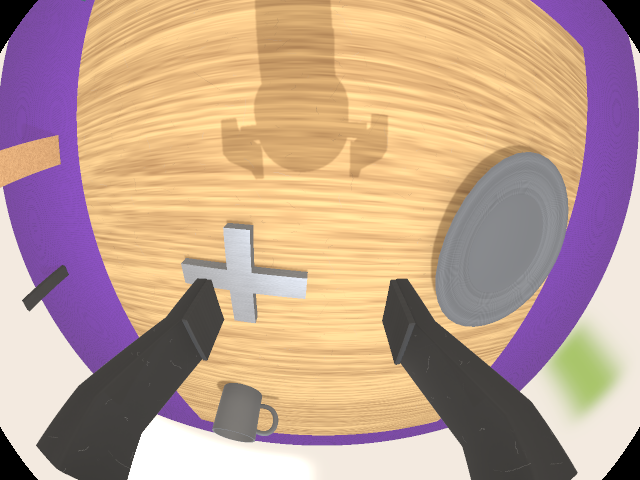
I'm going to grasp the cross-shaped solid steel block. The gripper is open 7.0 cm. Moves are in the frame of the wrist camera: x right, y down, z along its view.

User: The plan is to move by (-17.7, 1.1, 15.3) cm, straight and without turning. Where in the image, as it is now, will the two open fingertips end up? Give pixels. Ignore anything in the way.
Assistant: (150, 267) and (192, 270)

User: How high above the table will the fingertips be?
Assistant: -0.2 cm

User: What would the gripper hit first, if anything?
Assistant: The cross-shaped solid steel block
